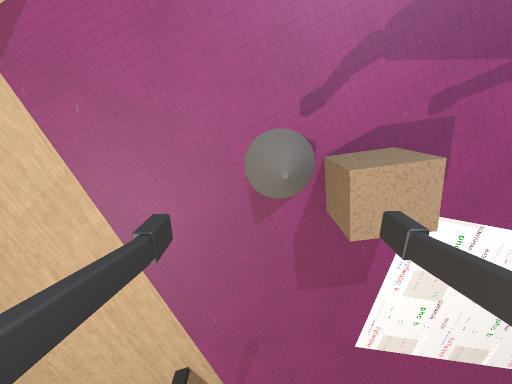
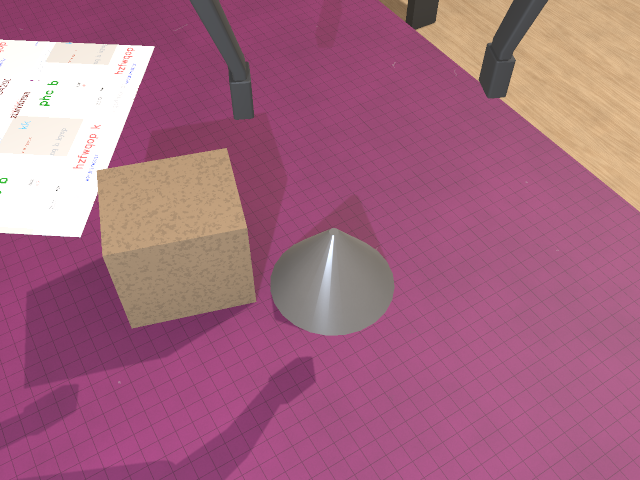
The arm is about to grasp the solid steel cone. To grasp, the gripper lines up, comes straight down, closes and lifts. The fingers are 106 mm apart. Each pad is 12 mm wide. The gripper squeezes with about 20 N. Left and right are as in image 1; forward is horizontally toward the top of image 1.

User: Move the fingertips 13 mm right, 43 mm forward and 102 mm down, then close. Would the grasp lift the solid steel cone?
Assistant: No

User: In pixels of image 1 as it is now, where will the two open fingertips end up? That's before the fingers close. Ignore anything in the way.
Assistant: (221, 129) and (342, 128)

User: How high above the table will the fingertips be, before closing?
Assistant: 30 mm

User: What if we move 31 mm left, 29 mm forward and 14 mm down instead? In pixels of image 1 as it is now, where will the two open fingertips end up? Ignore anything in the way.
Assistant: (115, 165) and (317, 163)

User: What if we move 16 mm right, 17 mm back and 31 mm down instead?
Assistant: (215, 228) and (375, 226)
